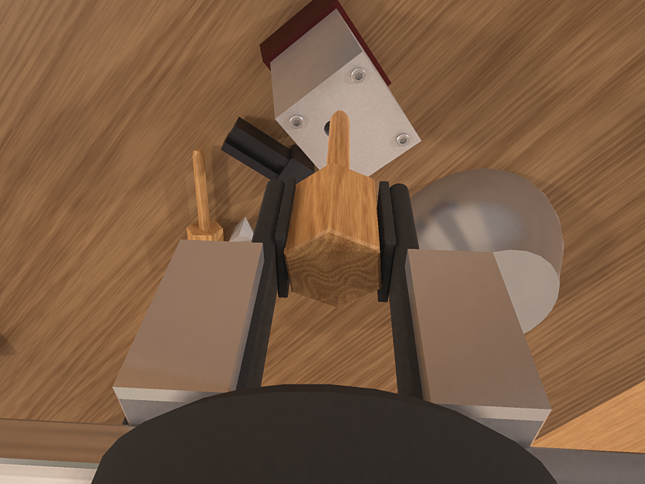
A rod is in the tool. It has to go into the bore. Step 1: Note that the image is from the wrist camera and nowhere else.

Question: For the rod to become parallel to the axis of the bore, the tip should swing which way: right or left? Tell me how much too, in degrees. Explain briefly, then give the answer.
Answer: Tip at (339,116)
50 mm back along its center line: (336,203)
If it were straight, that would be at (370,202)
The difference has a component of 32.2 px left
At about 4.21 px/mm, that's 32.2 / 4.21 = 7.6 mm
Its rear end leans asin(7.6 / 50) = 9° that way, so its tip points right
=> Left, 9°

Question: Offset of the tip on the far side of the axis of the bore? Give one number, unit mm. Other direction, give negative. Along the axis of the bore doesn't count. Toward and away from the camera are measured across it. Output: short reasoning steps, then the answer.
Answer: Tip at (339,116), bore at (333,128)
Gap along the axis ≈ 17.9 mm
Pushed straight in, it lands at (332,95)
Its miss has a component of 31.0 px towards the camera
Scale that way ≈ 2.6 px/mm
Offset = 31.0 / 2.6 = 11.9 mm
=> -11.9
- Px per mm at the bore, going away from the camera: 2.5
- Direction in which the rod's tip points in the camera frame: [0.05, -0.61, 0.79]
